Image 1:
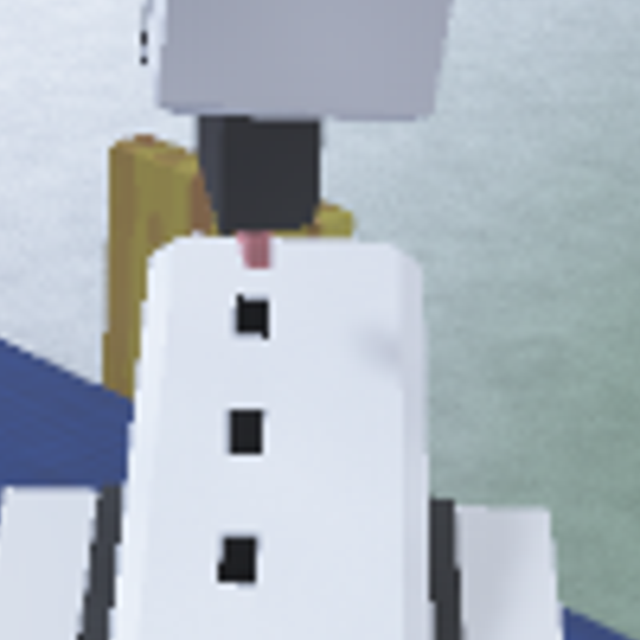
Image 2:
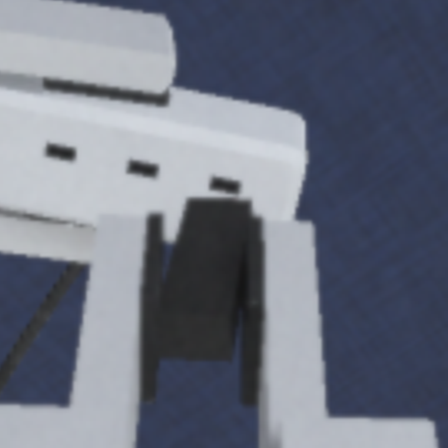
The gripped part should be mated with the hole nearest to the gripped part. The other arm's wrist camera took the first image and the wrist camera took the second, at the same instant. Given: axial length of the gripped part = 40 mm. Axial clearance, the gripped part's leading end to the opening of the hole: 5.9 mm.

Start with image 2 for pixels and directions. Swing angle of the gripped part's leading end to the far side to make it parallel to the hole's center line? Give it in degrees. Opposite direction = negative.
0
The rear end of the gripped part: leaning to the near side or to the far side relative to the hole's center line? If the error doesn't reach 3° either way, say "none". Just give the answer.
none
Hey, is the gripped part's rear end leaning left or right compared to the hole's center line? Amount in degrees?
3° left
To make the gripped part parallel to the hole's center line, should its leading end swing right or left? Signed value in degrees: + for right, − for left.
-3
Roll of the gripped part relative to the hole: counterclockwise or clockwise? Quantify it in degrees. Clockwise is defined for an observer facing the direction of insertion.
Hard to tell from this view: somewhere between 3° clockwise and 25° counterclockwise. I'd look again from closer, or from another side.
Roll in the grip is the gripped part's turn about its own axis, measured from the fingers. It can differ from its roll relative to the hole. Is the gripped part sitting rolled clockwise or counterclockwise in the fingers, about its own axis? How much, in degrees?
Can't tell exactly from this view: somewhere between 13° clockwise and 15° counterclockwise. I'd look again from closer, or from another side.
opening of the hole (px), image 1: [251, 316]
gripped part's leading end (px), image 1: [253, 251]
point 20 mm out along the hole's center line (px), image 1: [258, 87]
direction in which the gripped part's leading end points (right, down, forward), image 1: [-0.03, 0.70, 0.71]
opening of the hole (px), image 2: [225, 185]
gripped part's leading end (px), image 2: [224, 202]
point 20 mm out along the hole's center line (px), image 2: [218, 245]
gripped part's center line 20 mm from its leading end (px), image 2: [210, 263]
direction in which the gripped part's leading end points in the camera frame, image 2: [0.13, -0.48, 0.87]
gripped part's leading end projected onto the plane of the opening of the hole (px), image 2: [225, 185]
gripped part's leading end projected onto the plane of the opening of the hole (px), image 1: [251, 315]
